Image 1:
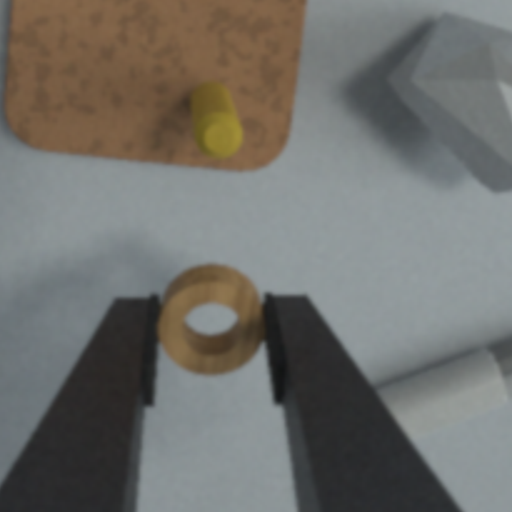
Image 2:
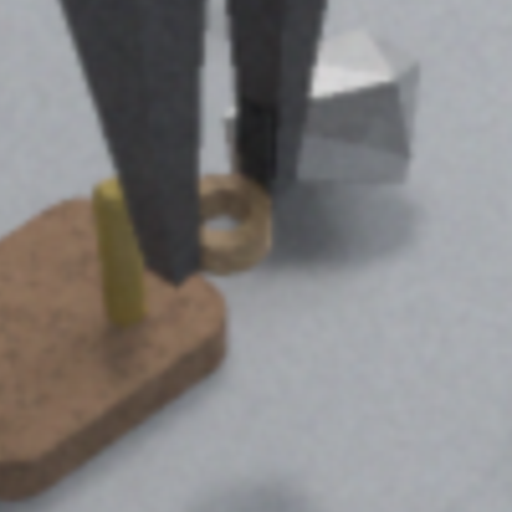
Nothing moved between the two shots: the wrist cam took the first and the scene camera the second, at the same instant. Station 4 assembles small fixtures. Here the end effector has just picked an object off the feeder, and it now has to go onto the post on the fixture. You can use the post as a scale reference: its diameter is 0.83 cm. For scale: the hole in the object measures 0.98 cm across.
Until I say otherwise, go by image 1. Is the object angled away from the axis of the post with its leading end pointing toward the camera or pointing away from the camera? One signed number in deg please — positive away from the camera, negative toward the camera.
-2
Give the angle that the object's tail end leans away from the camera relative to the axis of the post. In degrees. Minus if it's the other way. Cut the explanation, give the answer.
2
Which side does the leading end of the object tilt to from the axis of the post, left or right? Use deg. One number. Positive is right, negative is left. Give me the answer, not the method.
2
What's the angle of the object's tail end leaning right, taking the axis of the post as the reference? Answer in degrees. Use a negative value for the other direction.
-2
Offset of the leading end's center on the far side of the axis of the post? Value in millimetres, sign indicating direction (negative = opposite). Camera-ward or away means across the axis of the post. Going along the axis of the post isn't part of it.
28.1
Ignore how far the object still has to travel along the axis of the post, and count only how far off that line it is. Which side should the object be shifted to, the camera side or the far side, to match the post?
The camera side, 28.1 mm.
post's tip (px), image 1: (219, 137)
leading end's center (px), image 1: (211, 309)
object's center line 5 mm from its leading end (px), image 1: (211, 322)
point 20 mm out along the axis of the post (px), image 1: (225, 168)
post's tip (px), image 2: (113, 187)
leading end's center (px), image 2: (223, 239)
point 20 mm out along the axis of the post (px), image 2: (105, 109)
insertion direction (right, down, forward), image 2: [0.05, 0.62, 0.79]
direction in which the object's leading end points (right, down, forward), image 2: [0.03, 0.58, 0.82]
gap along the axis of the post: 6.8 mm
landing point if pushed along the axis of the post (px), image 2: (225, 265)
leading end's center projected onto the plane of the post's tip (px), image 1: (209, 293)
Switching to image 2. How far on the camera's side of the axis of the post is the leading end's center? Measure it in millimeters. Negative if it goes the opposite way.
21.5
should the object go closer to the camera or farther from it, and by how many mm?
farther from the camera, 21.5 mm
